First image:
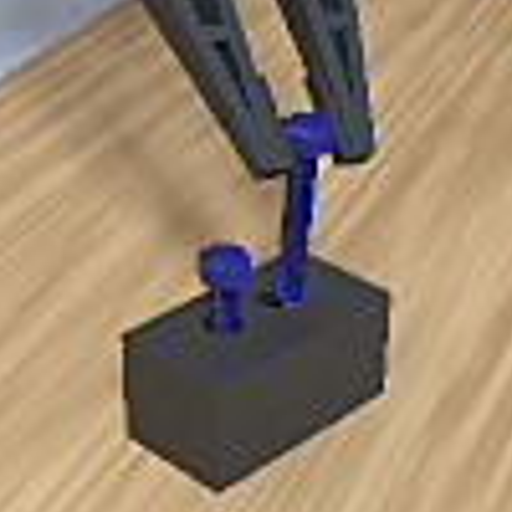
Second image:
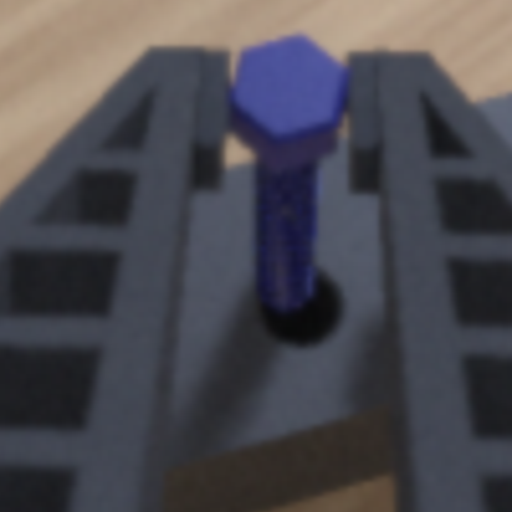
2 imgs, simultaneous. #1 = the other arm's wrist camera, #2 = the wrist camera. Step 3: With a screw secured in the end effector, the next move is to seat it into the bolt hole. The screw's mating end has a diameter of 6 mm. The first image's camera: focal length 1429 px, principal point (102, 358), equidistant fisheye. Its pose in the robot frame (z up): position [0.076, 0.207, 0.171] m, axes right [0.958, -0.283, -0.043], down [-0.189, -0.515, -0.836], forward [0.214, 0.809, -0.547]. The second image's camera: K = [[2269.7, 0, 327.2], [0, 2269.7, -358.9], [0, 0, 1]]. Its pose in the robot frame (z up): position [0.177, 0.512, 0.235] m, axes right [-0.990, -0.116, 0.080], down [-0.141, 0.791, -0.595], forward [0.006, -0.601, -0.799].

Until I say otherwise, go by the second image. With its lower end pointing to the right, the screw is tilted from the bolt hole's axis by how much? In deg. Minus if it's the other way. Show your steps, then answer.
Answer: Lower end at (283, 281)
30 mm back along its center line: (287, 134)
If it were straight, that would be at (306, 151)
The difference has a component of 21.9 px to the left
At about 11.72 px/mm, that's 21.9 / 11.72 = 1.9 mm
Its back end leans asin(1.9 / 30) = 4° that way, so its lower end points to the right
So: 4
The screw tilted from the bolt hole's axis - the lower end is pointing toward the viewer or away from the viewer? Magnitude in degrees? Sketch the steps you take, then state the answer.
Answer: If it were straight, the screw would be seen about 21° from end-on
It's seen about 24° from end-on
Its back end leans 24 - 21 = 3° away from the viewer, so its lower end points toward the viewer
So: Toward, 3°
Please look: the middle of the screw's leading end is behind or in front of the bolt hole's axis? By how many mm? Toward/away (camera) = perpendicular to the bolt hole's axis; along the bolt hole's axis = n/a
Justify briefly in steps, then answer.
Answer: The second image: lower end at (283, 281), bolt hole at (301, 306)
The first image: lower end at (287, 297), bolt hole at (274, 296)
Let g be the gap along the axis, d the offset away from the second image's camera, and s the offset to the right in the second image
s ≈ -2.1 mm
In the second image it looks 1.9 mm out along the axis: 0.35 g + 0.94 d + 0.01 s = 1.9
In the first image it looks -0.3 mm out along the axis: 0.86 g - 0.48 d - 0.18 s = -0.3
Solving: g = 0.3 mm, d = 1.9 mm
So: Behind, 1.9 mm
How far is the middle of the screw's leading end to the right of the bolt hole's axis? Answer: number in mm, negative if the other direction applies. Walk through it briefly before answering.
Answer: Lower end at (283, 281), bolt hole at (301, 306)
Gap along the axis ≈ 0.4 mm
Pushed straight in, it lands at (283, 282)
Its miss has a component of 21.9 px to the left
Scale that way ≈ 10.47 px/mm
Offset = 21.9 / 10.47 = 2.1 mm
So: -2.1
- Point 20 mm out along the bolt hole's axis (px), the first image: (276, 206)
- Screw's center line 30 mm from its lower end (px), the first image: (302, 163)
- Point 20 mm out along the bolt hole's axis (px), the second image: (317, 224)
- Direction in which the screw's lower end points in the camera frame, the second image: [-0.03, 0.64, 0.77]
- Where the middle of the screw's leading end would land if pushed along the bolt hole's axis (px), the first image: (287, 299)
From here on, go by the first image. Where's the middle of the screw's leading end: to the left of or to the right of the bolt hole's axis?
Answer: Right
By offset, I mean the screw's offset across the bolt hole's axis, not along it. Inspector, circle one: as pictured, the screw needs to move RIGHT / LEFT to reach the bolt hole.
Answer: Left
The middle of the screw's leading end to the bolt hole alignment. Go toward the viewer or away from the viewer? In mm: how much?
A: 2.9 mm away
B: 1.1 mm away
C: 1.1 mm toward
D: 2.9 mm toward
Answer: B
